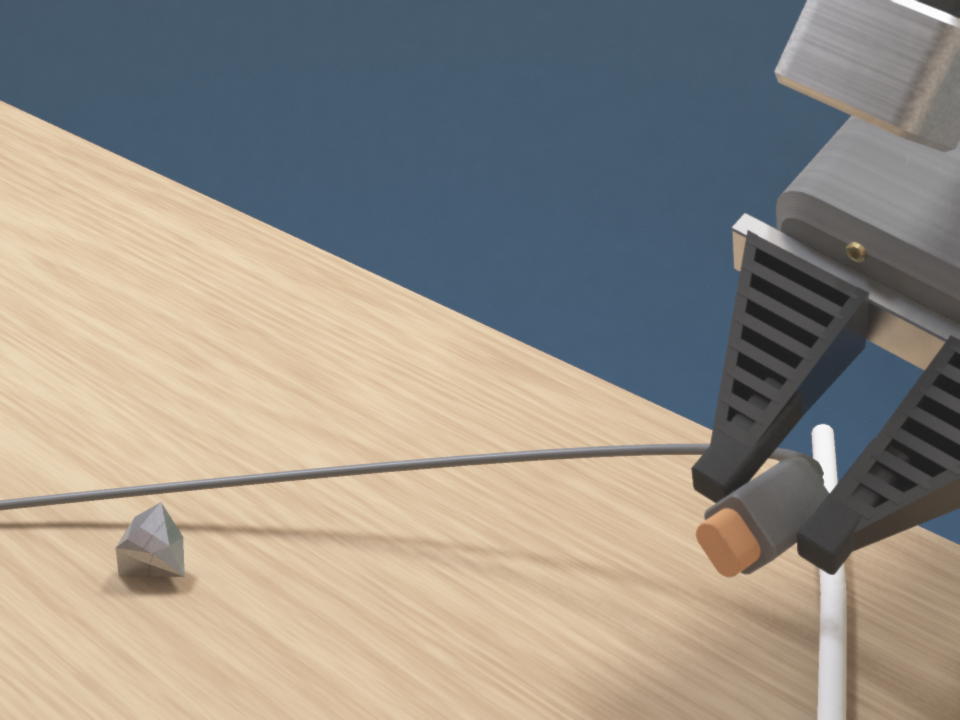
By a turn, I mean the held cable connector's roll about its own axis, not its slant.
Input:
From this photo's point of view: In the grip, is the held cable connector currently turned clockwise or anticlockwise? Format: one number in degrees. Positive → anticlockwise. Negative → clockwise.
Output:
-30.0
